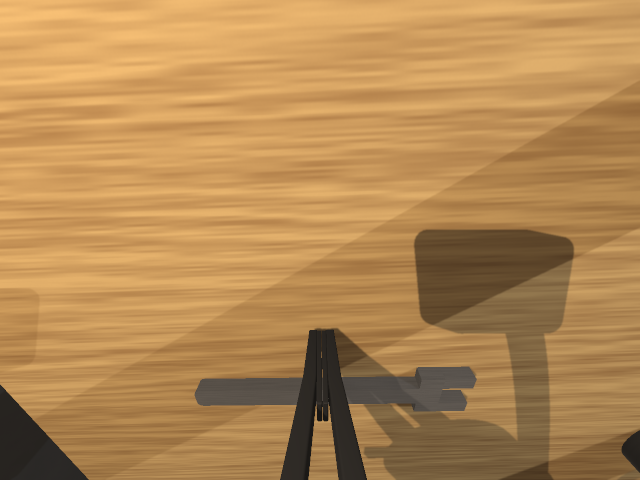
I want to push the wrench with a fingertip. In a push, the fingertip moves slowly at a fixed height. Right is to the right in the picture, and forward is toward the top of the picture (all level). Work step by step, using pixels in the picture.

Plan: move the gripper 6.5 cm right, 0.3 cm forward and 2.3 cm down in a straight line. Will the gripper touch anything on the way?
Path of the gripper's tip: (321, 338) to (418, 306)
Height above the table: 0.5 cm to -1.8 cm
After 1.5 cm, a finger hits the table at (346, 322).
Answer: Yes
